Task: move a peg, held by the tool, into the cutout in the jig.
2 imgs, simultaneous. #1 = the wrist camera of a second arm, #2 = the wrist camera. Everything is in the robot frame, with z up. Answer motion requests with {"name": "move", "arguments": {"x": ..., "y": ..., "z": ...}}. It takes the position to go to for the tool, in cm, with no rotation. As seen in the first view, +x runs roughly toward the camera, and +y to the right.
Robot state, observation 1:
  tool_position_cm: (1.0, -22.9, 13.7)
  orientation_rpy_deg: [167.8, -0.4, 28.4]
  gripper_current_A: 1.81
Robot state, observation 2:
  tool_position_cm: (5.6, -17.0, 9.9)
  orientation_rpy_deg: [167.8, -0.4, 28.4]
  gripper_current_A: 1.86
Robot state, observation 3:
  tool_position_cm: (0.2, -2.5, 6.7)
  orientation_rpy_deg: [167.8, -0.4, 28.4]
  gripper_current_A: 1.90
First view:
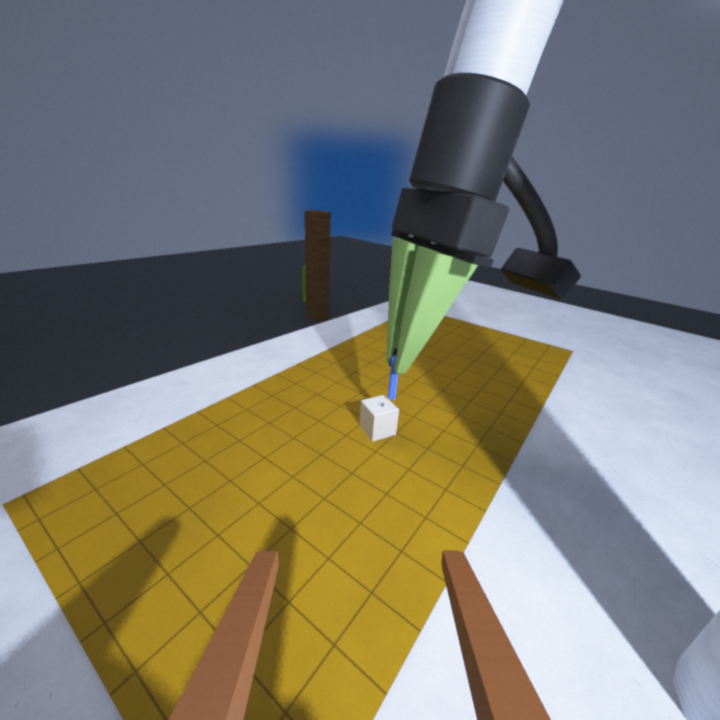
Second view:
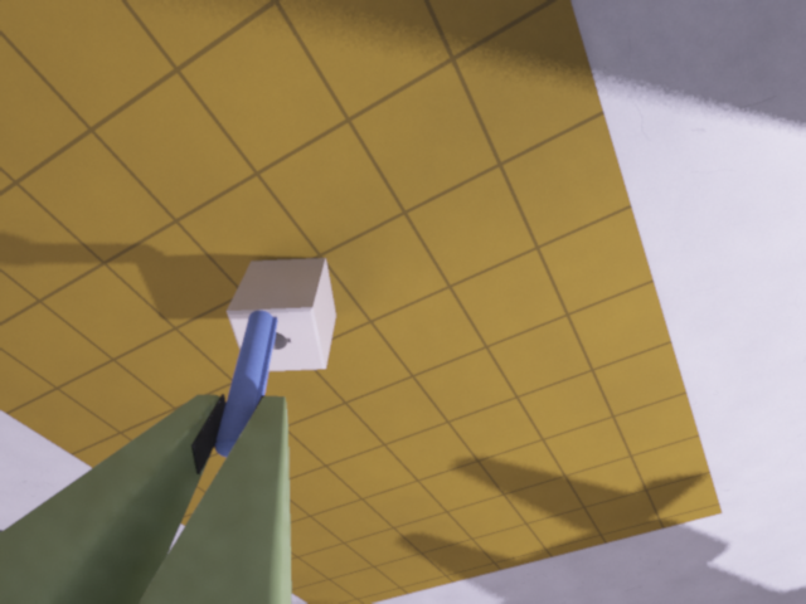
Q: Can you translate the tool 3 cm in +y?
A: {"name": "move", "arguments": {"x": 0.2, "y": 0.5, "z": 6.7}}
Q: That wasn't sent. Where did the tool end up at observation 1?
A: (1.0, -22.9, 13.7)
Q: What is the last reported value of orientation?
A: [167.8, -0.4, 28.4]
